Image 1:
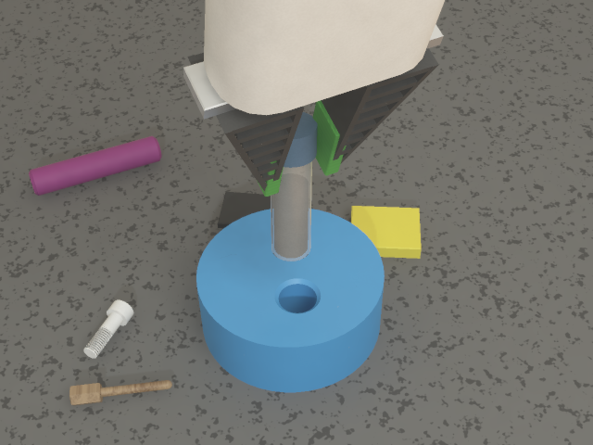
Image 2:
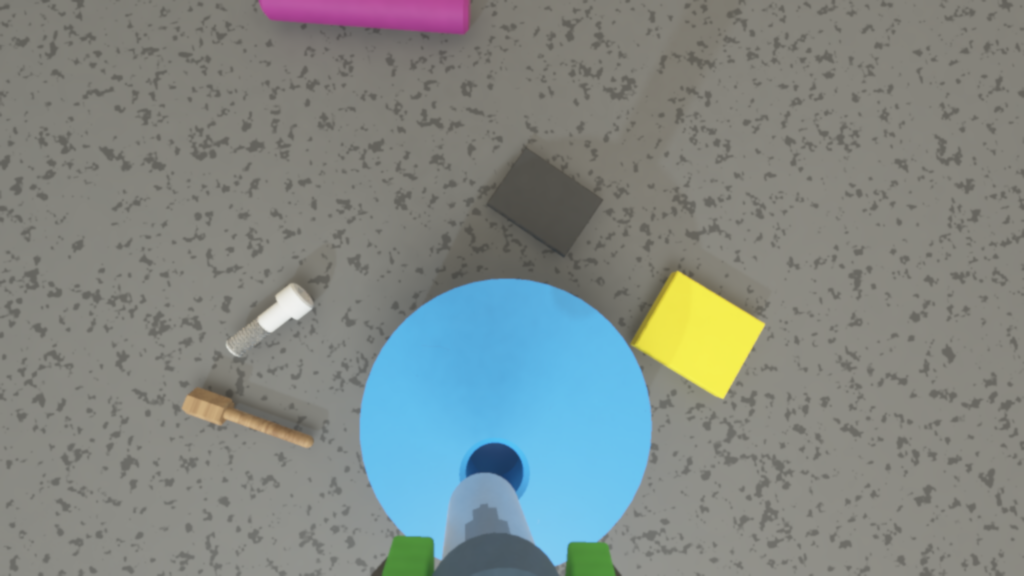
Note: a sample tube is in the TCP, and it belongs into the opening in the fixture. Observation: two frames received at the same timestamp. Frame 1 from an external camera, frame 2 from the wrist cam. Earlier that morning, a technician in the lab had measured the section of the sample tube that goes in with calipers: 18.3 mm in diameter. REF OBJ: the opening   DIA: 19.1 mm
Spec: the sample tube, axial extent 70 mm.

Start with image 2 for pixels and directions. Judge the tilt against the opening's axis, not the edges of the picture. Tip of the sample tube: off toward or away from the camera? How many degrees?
Away, 4.4°
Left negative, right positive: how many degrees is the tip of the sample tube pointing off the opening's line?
-3.1°
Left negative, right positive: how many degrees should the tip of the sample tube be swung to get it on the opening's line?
3.1°
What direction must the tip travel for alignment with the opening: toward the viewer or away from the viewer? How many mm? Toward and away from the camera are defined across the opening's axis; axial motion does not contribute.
Away, 0.6 mm
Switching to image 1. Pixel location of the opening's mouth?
[297, 295]
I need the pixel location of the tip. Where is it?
[291, 249]
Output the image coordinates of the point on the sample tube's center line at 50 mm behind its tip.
[291, 162]
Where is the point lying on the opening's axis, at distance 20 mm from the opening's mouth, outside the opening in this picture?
[297, 268]
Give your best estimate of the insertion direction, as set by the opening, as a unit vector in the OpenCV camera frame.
[0.01, 0.71, 0.70]
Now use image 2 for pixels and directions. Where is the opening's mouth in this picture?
[494, 473]
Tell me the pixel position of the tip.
[483, 508]
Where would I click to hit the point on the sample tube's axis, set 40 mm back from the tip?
[490, 569]
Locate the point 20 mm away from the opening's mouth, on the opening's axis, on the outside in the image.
[494, 493]
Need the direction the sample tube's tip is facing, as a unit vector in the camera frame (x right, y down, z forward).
[-0.09, 0.14, 0.99]
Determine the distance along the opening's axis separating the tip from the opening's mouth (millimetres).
33.9 mm
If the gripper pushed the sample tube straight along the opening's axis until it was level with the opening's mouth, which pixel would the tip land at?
[486, 471]
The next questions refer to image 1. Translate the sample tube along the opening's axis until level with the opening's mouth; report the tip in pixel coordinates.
[292, 296]
